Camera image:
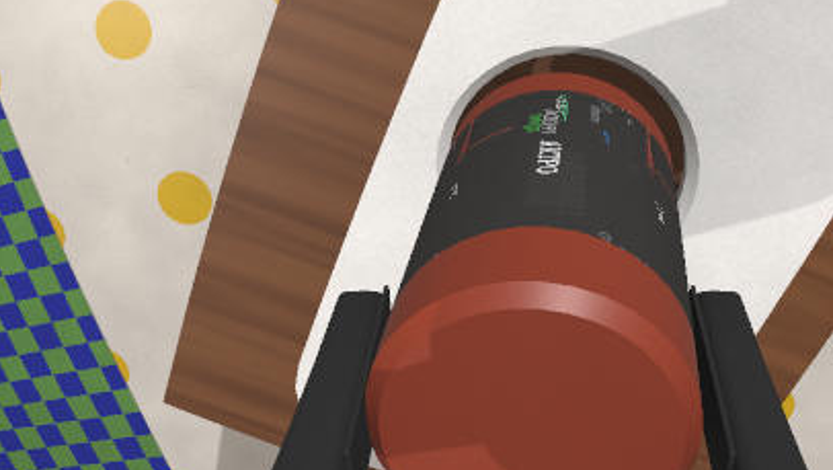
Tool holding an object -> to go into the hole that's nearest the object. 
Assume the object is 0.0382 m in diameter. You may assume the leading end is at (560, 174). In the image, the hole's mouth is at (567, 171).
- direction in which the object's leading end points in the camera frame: [0.06, -0.53, 0.84]
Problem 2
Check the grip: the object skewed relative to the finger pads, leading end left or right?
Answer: right
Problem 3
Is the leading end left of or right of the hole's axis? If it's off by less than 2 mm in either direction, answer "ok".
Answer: ok
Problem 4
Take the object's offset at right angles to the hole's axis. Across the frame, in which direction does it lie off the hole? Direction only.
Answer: left
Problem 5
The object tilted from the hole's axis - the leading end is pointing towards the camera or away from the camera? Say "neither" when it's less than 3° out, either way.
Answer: neither
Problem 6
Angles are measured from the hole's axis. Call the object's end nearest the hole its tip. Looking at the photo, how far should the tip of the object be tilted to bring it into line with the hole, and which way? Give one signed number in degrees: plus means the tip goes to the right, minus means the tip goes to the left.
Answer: -2°
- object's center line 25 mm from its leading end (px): (552, 244)
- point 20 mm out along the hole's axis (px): (567, 225)
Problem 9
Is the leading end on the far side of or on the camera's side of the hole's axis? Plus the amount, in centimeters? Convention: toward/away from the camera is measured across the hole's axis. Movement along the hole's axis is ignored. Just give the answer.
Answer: 0.1 cm to the camera's side
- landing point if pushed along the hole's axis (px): (560, 168)
